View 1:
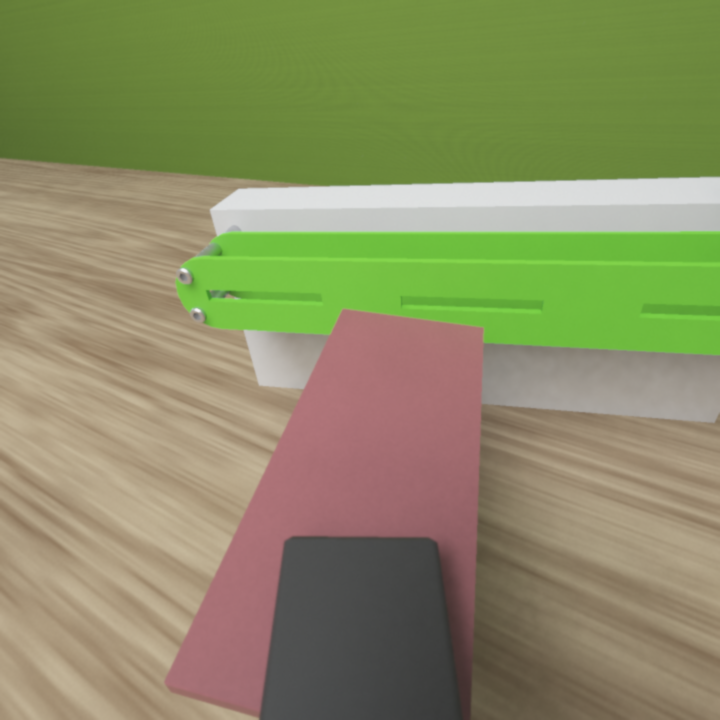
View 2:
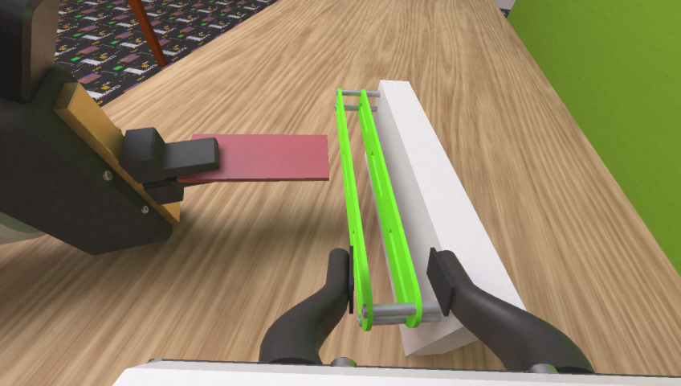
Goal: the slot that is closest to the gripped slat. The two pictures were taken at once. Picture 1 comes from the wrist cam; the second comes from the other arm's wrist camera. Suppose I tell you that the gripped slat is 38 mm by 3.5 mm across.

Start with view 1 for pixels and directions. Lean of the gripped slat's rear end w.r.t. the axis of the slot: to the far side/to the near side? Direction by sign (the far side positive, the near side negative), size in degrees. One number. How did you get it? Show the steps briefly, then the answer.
Tip at (411,322)
50 mm back along its center line: (374,468)
If it were straight, that would be at (373,464)
The difference has a component of 3.5 px to the far side
At about 3.48 px/mm, that's 3.5 / 3.48 = 1.0 mm
Its rear end leans asin(1.0 / 50) = 1° that way, so its tip points to the near side
Answer: 1
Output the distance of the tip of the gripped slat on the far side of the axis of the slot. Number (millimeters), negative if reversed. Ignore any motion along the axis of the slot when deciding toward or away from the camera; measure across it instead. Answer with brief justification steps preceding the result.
View 1: tip at (411,322), slot at (469,304)
View 2: tip at (328,156), slot at (345,172)
Let g be the gap along the axis, d the offset away from view 1's camera, and s the offset to the right in view 1
s ≈ -14.8 mm
In view 1 it looks 5.6 mm out along the axis: 0.5 g + 0.86 d + 0.1 s = 5.6
In view 2 it looks 12.0 mm out along the axis: 0.99 g + 0.11 d - 0.08 s = 12.0
Solving: g = 10.7 mm, d = 2.0 mm
Answer: 2.0
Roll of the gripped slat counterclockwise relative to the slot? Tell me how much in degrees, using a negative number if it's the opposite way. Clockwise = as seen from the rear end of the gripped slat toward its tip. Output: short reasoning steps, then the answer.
Across its tip, its midline runs from (342,313) to (482,332)
Matched to the slot, that would run from (343,319) to (483,325)
So it's rolled about 6° clockwise
Answer: -6
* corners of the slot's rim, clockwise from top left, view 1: (400,295), (543,300), (541,313), (401,308)
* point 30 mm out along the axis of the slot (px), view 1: (464,369)
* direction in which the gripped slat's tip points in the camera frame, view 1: [0.22, -0.61, 0.76]
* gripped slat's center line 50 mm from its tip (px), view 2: (251,156)
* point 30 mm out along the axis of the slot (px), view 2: (298,172)
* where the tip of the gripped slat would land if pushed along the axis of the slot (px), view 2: (344,156)
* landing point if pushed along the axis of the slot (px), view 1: (416,302)
